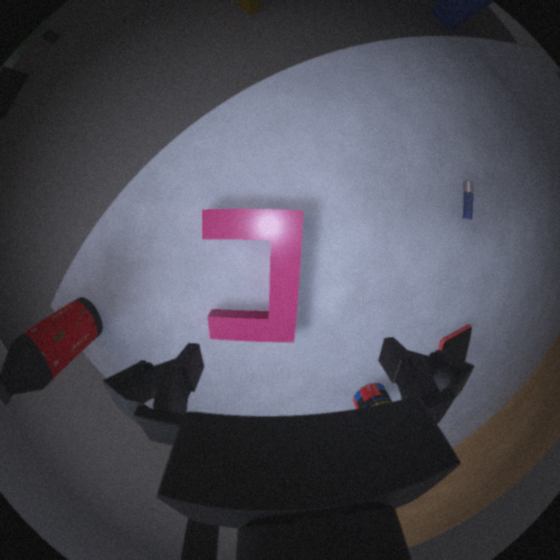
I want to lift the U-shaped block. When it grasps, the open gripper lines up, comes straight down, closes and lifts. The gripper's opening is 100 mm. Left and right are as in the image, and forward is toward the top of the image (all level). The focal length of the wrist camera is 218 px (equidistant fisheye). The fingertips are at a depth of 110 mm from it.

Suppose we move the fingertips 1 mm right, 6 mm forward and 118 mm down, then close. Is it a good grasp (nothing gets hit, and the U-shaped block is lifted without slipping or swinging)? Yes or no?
Yes
